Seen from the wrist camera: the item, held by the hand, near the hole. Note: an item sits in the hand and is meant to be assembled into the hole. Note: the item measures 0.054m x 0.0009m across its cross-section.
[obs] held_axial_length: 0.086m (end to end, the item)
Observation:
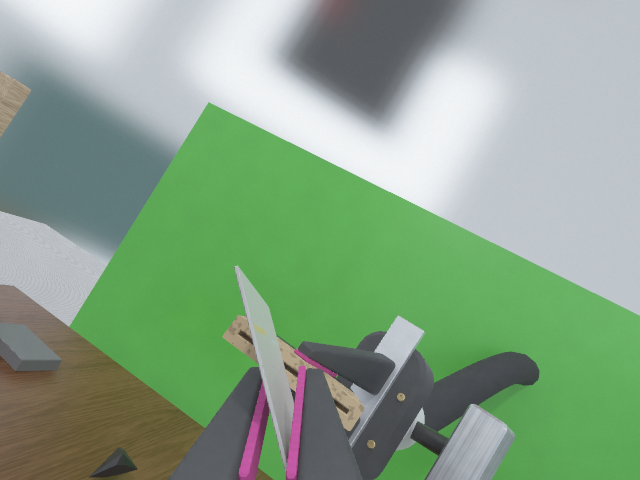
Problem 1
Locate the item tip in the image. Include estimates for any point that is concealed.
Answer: (284, 372)
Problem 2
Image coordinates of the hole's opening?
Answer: (292, 371)
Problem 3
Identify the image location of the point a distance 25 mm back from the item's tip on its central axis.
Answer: (281, 375)
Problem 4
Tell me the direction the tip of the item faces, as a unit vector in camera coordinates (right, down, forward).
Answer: [-0.03, 0.26, 0.97]
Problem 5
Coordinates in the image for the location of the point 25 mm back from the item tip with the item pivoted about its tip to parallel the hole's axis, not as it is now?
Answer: (281, 379)
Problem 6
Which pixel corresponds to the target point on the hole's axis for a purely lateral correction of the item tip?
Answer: (292, 372)
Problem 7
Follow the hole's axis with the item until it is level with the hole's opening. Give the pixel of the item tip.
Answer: (285, 371)
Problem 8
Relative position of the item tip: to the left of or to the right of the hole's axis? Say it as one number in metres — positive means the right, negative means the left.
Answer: -0.003
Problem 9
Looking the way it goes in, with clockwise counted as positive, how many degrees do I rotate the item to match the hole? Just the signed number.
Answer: -38
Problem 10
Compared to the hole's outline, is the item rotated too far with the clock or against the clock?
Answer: with
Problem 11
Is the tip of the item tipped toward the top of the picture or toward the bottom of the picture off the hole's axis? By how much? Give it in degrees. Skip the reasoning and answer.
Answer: 4° down
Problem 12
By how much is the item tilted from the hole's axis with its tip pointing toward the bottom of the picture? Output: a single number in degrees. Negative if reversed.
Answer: +4
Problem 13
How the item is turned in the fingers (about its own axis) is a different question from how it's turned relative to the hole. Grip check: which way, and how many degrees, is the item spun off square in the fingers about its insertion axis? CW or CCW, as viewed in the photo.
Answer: CCW 18°
